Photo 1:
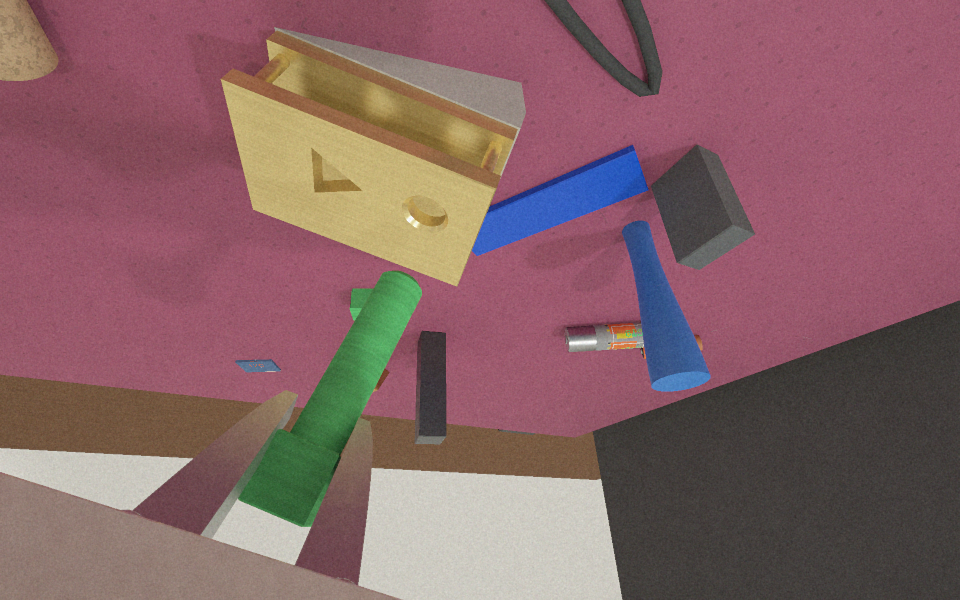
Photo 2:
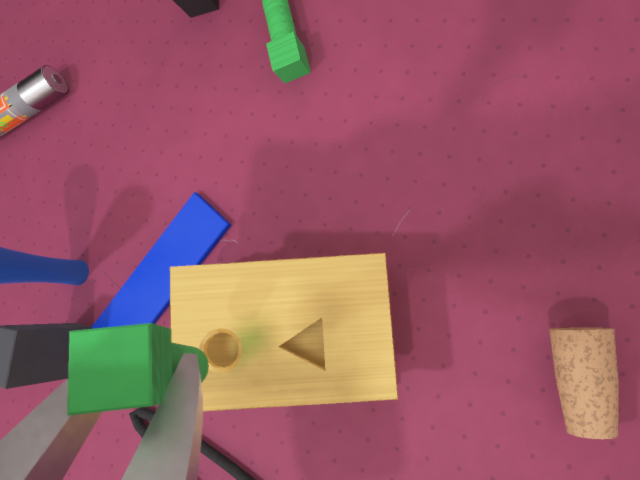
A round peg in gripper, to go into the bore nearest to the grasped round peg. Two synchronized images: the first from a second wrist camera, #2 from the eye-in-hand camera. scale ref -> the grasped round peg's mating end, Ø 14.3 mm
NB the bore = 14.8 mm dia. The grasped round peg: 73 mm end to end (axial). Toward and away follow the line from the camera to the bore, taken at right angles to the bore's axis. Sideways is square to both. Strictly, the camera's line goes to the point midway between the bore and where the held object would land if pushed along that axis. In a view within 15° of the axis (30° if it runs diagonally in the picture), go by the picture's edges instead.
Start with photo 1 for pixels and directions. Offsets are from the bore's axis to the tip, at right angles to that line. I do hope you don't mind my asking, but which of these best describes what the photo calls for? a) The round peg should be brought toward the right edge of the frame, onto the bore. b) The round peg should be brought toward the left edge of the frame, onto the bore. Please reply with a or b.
b

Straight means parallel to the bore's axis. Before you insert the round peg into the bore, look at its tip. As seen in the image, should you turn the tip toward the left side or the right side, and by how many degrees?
The left side, 3 degrees

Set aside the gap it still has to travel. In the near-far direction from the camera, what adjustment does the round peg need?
Move it farther from the camera.

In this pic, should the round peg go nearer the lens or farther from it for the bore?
Farther

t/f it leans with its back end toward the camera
false

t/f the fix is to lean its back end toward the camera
true

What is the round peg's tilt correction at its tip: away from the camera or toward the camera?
The tip needs 6° away from the camera.
